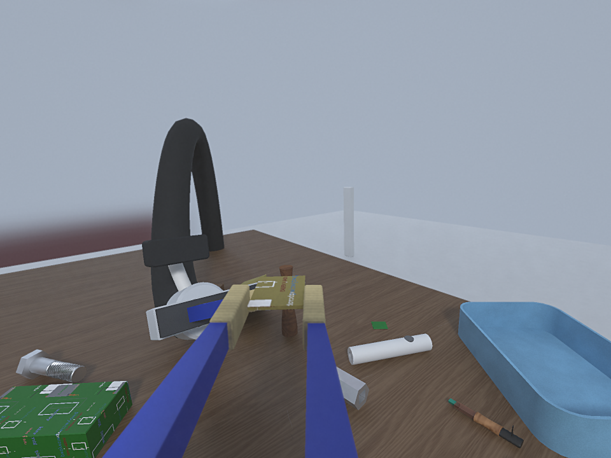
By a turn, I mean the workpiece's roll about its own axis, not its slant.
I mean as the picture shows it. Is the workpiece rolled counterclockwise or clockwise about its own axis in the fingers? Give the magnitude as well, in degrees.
Counterclockwise, 2°
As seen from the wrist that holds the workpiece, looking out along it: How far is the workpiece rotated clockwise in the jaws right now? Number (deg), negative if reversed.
-2
